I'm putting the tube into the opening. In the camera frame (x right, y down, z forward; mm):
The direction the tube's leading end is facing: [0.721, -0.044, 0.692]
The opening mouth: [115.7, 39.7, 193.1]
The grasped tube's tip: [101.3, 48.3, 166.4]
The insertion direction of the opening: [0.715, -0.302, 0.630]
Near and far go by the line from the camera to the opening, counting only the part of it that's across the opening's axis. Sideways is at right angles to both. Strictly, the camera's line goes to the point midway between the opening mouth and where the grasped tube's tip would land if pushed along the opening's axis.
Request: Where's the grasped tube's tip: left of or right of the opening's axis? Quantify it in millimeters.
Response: 8.8 mm right
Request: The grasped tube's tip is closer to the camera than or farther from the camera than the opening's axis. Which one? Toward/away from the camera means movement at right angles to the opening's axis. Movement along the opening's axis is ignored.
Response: Closer
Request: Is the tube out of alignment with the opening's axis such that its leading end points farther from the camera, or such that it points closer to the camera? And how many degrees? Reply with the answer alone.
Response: 14° farther
